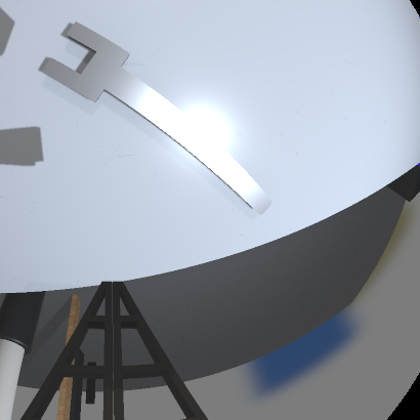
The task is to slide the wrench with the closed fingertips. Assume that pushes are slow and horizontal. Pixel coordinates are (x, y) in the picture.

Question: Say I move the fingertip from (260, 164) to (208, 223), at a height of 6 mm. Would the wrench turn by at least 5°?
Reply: Yes
